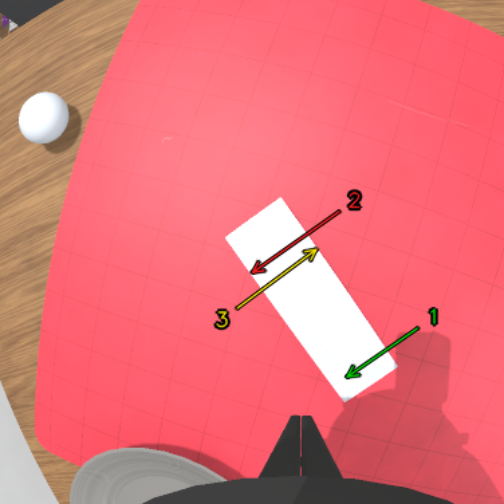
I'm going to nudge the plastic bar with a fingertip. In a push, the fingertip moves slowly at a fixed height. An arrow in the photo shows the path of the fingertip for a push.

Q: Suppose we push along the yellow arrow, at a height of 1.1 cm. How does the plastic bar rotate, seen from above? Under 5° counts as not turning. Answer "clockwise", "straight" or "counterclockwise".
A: clockwise
